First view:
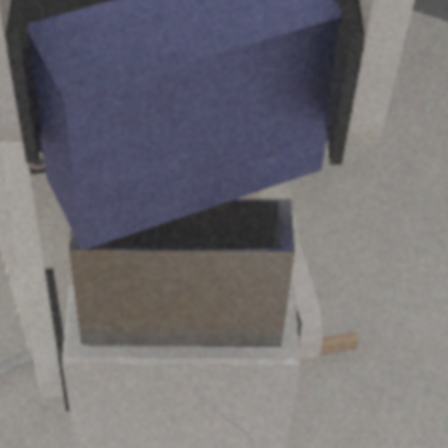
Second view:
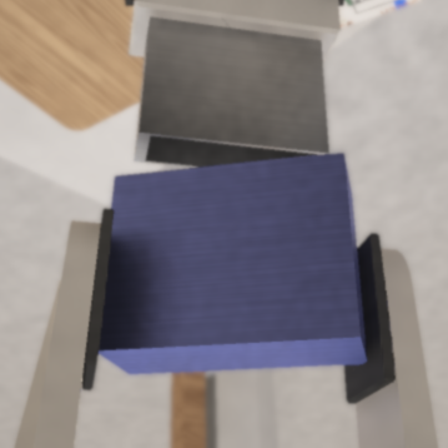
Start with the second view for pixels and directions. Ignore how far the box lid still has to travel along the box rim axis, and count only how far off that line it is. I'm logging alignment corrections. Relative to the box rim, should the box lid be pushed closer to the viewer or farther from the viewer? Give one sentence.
It should be pushed farther from the viewer.

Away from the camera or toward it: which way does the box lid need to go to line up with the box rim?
away

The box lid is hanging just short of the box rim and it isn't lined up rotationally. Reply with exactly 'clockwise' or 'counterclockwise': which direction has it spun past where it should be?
counterclockwise

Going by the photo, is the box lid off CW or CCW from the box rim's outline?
It's off 24° CCW.

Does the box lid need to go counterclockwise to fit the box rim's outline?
No

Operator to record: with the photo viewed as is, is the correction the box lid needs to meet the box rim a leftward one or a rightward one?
Leftward

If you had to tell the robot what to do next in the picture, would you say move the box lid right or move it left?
I'd say move it left.

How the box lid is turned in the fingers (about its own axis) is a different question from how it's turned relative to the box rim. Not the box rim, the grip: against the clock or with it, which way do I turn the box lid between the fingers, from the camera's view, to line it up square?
with

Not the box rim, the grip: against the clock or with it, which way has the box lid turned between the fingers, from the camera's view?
against

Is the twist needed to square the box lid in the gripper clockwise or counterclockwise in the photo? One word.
clockwise
